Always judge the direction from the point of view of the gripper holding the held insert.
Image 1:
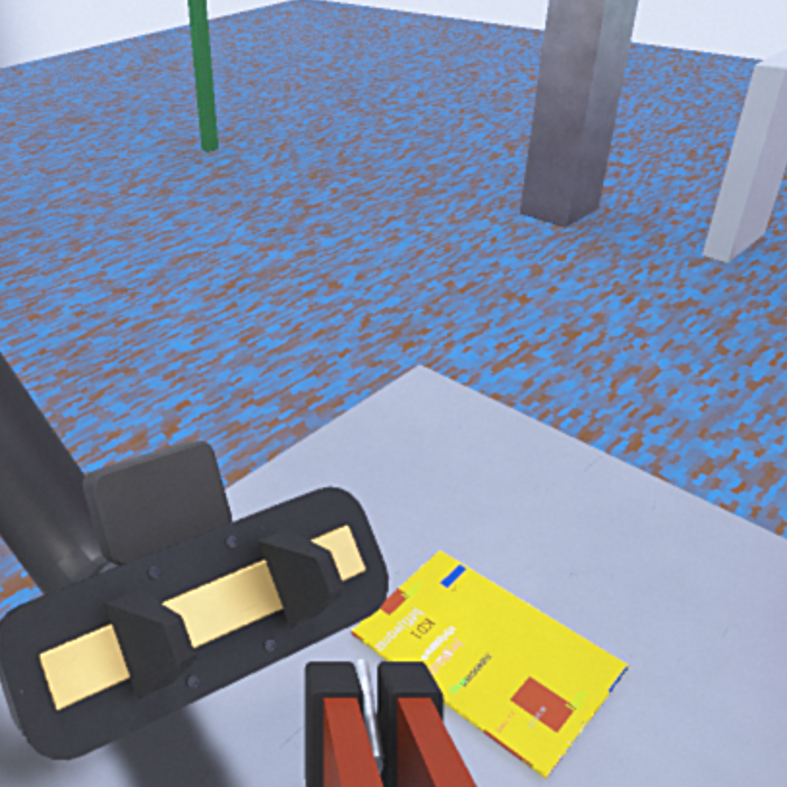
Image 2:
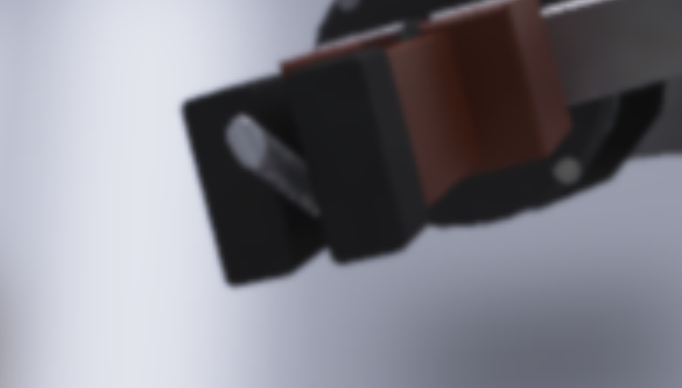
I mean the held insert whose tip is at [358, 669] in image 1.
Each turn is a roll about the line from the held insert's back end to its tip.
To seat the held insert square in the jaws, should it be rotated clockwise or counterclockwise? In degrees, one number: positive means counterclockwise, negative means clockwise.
+20
